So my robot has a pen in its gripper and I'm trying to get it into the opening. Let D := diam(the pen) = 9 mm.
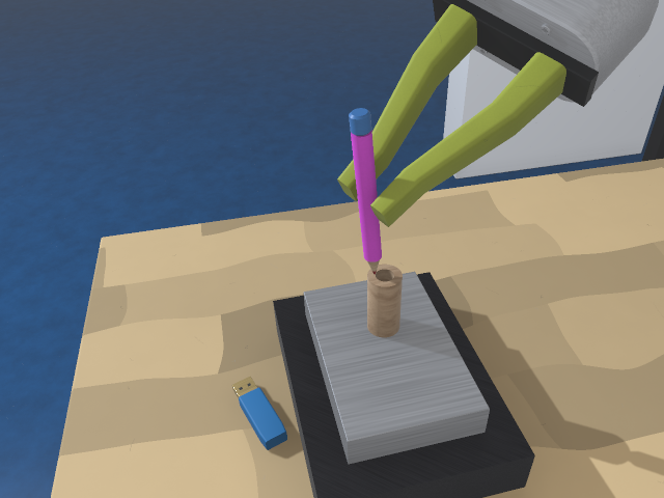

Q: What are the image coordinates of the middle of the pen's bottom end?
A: [374, 273]
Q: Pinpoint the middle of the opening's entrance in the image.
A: [384, 275]
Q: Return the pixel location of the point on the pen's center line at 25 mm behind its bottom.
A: [371, 236]
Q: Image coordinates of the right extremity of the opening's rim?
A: [394, 275]
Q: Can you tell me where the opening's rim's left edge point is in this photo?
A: [375, 275]
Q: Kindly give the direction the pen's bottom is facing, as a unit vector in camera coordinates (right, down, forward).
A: [0.12, 0.76, 0.64]
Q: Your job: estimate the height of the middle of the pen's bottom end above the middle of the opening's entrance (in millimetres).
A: 0.2
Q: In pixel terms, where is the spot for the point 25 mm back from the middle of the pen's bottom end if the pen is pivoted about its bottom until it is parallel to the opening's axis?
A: [375, 234]
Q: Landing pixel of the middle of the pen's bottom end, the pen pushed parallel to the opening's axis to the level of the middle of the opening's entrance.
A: [374, 274]
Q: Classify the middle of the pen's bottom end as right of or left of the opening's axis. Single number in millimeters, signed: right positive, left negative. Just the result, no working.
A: -5.2
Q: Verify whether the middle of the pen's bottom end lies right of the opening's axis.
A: no
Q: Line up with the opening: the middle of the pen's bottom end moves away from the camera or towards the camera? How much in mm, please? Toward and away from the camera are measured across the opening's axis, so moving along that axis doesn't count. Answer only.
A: 0.7 mm towards
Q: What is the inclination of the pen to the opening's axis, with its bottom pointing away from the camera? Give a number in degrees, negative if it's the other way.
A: 3
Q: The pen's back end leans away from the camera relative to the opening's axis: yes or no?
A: no
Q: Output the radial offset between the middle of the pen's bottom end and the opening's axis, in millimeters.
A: 5.3
